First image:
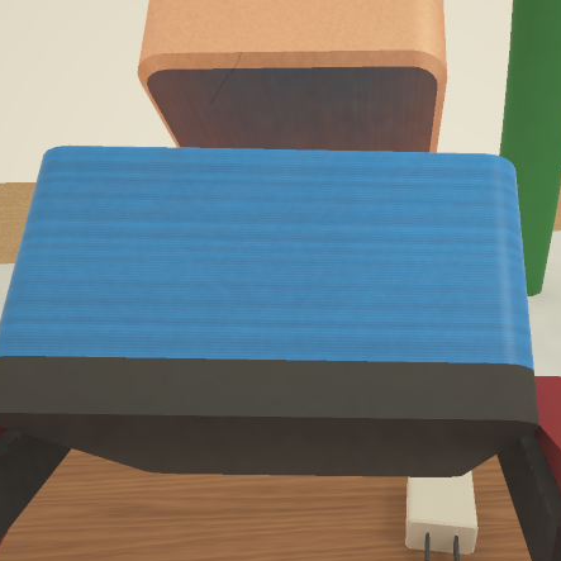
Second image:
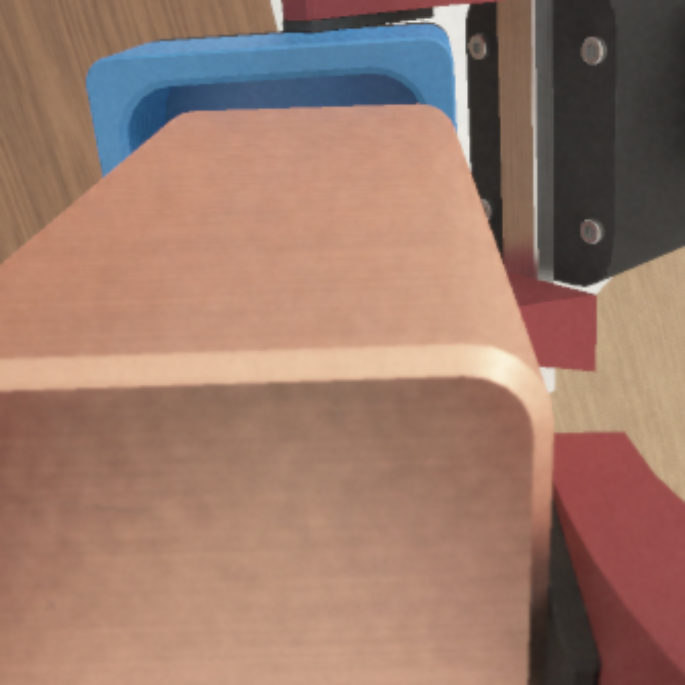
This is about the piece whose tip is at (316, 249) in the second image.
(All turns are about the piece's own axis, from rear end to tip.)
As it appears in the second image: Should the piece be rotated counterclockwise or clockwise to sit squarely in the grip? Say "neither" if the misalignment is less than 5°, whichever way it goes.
neither
